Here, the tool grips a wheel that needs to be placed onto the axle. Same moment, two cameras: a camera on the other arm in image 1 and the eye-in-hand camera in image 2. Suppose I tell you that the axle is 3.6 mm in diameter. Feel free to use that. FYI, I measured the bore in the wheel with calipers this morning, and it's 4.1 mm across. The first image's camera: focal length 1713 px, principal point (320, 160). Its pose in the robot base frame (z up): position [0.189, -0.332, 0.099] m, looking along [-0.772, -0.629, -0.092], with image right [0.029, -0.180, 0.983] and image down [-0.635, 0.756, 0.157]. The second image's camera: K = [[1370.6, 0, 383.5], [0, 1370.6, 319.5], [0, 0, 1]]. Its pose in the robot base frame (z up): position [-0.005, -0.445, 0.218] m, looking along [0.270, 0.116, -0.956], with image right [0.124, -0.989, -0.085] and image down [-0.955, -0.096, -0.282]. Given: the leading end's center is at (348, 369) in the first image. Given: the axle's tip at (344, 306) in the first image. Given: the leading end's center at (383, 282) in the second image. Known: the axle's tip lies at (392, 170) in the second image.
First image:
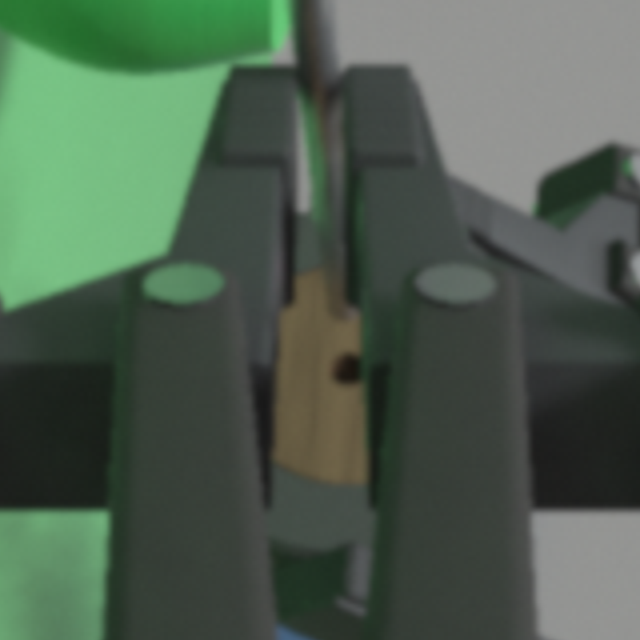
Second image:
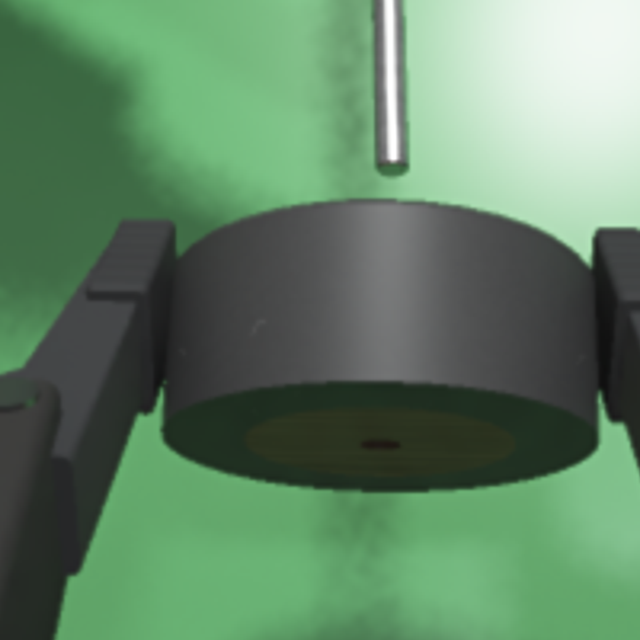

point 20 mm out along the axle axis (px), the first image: (353, 388)
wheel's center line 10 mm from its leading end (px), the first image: (351, 410)
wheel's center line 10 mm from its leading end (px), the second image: (381, 378)
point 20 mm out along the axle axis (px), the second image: (397, 354)
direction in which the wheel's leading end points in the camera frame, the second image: [0.02, -0.94, 0.34]
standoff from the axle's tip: 12.4 mm
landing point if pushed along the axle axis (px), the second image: (380, 171)
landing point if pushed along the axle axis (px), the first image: (341, 317)

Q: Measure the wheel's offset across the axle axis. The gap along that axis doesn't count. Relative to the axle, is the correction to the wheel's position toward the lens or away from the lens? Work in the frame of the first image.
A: Away from the lens

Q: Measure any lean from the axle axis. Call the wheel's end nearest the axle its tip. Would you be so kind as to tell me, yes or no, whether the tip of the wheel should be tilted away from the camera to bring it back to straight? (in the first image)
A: No

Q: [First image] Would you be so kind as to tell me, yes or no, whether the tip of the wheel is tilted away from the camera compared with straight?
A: Yes

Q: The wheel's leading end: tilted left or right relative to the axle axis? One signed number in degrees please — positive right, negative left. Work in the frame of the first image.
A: 0.9
